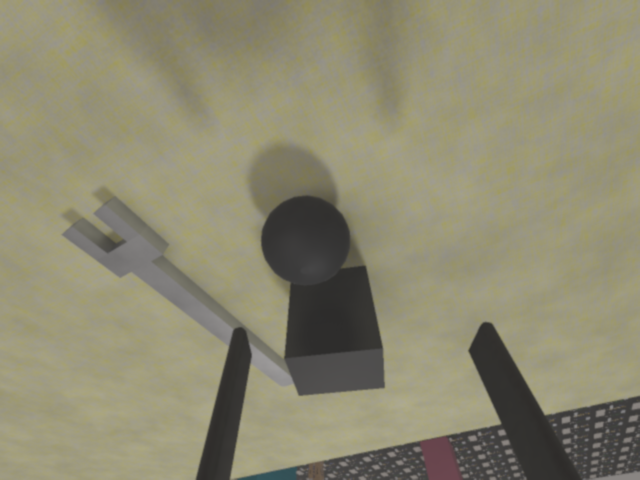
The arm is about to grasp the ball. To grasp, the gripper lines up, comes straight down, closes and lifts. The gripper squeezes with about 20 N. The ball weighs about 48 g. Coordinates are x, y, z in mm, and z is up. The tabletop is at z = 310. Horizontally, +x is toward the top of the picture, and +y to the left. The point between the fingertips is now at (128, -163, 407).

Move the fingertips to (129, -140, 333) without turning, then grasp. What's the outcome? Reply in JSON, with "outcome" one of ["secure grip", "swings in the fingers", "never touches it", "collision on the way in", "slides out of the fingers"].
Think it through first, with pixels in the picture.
Open fingertips: (232, 233) and (385, 230)
Their height above the table: 23 mm
Way in: clear.
The fingers overlap it by 31 mm from their tips.
Width at the pads: 53 mm
Once gripped, the pads press on it head-on.
Weight: about 48 g
Center of mass: (306, 240), 4 mm horizontally from the middle of where it's gripped
The pads can hold that.
Answer: {"outcome": "secure grip"}

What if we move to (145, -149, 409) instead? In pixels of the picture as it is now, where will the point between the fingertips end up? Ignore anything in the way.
(329, 315)

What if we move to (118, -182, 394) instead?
(397, 326)

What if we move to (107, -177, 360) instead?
(372, 289)

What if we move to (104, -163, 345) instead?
(345, 275)

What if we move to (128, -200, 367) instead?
(421, 271)

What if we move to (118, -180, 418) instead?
(404, 373)

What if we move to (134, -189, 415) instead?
(434, 344)
